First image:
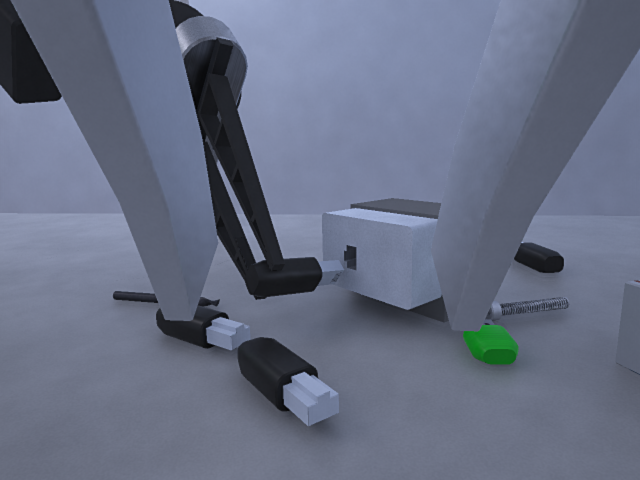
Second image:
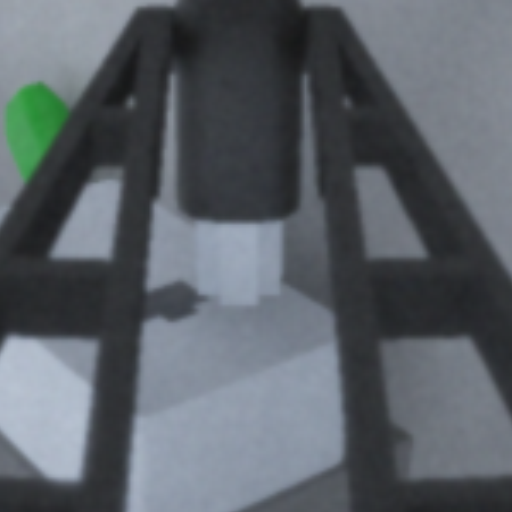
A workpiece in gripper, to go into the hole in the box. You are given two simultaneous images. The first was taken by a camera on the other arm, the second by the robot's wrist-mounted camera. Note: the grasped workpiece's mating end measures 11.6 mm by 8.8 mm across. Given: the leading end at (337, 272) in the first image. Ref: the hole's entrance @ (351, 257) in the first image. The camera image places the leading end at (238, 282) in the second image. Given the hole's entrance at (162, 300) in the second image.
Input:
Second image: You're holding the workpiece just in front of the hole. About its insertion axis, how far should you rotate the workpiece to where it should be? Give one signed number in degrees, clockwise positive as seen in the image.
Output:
-38.4°

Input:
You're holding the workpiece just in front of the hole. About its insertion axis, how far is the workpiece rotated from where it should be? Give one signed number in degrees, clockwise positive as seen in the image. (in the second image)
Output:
+38.4°

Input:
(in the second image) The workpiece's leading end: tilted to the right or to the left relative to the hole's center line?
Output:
Right

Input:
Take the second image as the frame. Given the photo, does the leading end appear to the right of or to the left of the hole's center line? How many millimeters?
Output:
Right, 11 mm

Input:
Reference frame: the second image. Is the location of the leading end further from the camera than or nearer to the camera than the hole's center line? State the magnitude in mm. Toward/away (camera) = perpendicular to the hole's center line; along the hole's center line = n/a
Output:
0 mm

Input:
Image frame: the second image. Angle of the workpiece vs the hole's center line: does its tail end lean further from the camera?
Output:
No

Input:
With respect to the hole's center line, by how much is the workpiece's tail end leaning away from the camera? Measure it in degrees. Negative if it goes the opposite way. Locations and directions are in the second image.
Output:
-7.8
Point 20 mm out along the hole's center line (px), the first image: (321, 265)
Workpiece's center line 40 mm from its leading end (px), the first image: (268, 278)
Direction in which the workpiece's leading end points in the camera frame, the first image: [0.82, -0.03, 0.57]
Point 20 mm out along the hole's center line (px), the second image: (164, 177)
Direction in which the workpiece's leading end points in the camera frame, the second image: [0.00, 0.93, 0.37]
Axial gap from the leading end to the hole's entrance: 4 mm
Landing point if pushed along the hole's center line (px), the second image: (238, 304)
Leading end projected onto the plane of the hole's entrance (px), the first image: (342, 270)

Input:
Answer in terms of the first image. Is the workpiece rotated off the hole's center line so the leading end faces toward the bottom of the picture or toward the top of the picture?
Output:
Down

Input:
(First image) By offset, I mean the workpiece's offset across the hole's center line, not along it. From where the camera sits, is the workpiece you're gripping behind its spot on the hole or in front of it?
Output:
Behind

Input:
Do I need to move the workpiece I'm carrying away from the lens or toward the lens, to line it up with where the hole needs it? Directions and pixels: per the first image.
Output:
I need to move it toward the lens.

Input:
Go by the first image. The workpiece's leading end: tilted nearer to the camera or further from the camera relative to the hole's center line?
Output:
Nearer

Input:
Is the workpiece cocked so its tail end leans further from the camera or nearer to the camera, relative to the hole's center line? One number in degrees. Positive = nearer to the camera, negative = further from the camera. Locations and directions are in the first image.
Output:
-2.3
